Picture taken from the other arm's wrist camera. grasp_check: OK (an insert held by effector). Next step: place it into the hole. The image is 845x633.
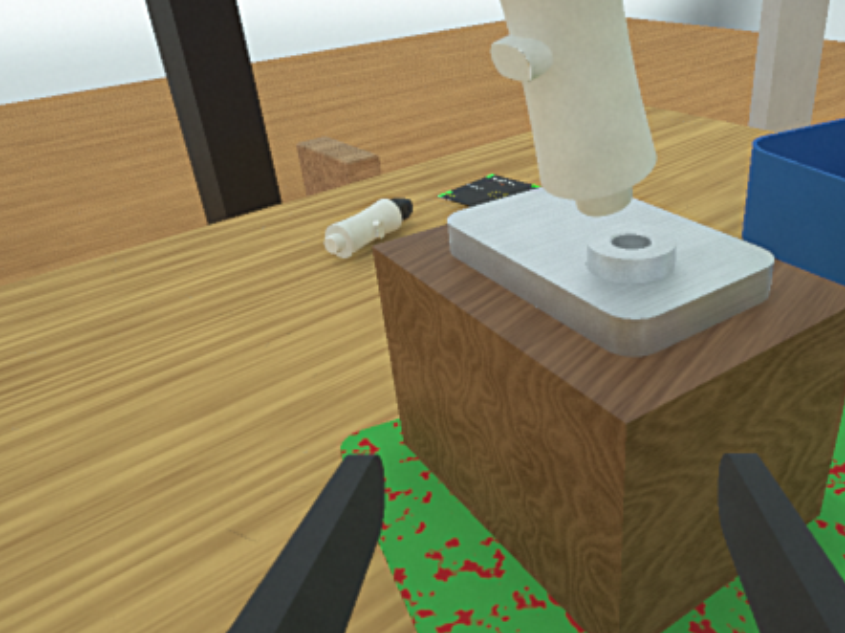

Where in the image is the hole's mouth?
(631, 240)
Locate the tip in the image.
(604, 201)
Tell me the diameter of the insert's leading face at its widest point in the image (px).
55 px
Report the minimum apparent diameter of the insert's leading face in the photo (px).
28 px
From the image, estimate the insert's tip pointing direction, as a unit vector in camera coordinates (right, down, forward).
[0.23, 0.74, 0.64]
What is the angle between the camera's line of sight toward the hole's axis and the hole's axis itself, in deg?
66°
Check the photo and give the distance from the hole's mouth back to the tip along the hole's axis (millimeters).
31 mm
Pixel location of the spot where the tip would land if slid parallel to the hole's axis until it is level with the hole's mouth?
(602, 353)
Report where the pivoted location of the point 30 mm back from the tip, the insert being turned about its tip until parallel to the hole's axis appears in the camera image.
(607, 14)
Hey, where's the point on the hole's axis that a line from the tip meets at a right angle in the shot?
(635, 117)
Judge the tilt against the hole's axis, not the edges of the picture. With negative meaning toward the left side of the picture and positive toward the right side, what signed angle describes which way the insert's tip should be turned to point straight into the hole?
-11°
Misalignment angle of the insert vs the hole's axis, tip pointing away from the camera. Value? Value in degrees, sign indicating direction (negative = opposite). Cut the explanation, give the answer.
11
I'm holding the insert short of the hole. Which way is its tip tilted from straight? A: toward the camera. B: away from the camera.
B
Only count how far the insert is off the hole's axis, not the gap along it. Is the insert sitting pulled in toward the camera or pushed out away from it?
Pulled in toward the camera, 55 mm.
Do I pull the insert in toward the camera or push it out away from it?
Push it out away from the camera, 55 mm.
